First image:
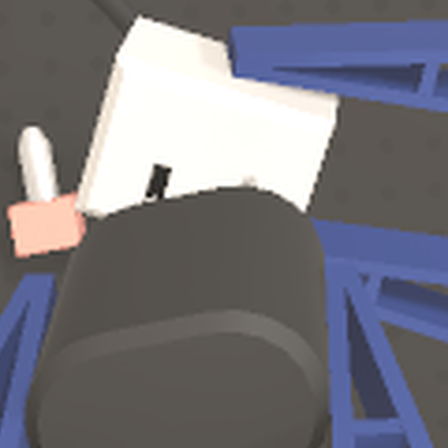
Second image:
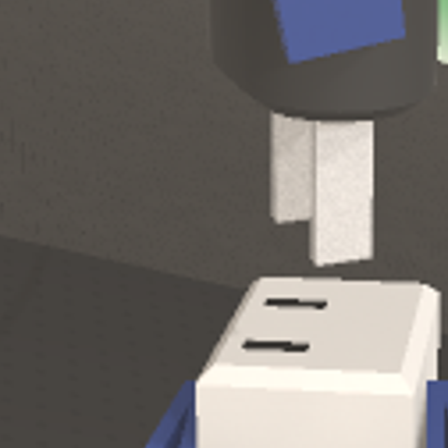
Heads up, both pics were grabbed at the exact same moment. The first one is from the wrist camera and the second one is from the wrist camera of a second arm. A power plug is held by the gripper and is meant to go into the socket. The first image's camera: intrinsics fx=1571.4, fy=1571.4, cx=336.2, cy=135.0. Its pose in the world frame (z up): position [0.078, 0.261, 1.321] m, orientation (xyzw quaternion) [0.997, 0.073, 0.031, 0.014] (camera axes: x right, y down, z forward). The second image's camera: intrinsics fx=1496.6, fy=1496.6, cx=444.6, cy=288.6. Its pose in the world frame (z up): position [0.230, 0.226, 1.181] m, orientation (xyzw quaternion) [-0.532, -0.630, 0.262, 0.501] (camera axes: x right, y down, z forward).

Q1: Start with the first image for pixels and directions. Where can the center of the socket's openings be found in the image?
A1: [201, 203]
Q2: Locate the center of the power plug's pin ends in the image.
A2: [205, 208]
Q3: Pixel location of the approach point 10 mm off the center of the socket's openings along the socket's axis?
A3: [192, 233]
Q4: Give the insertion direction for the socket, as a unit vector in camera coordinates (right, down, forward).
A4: [0.04, -0.35, 0.93]
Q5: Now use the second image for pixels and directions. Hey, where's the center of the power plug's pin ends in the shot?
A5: [320, 239]
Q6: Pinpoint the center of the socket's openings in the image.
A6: [285, 324]
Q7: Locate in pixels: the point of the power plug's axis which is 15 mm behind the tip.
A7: [320, 110]
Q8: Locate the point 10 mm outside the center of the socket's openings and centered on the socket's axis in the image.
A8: [284, 241]
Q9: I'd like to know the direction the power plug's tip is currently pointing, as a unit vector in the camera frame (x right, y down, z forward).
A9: [-0.04, 0.91, 0.42]
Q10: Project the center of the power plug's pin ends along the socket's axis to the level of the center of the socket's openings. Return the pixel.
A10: [322, 328]
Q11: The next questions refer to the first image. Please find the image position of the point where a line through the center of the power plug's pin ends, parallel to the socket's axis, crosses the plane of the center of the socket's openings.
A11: [215, 177]
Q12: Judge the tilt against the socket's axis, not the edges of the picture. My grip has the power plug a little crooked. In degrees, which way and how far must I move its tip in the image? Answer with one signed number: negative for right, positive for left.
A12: -3°
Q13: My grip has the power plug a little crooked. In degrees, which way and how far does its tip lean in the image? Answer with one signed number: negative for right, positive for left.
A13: 3°
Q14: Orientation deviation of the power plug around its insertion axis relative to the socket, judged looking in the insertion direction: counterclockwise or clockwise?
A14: counterclockwise
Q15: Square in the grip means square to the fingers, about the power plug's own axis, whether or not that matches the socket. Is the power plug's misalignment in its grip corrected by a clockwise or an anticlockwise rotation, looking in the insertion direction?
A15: Clockwise
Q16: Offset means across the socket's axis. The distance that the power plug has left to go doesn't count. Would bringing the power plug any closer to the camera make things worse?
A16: Yes
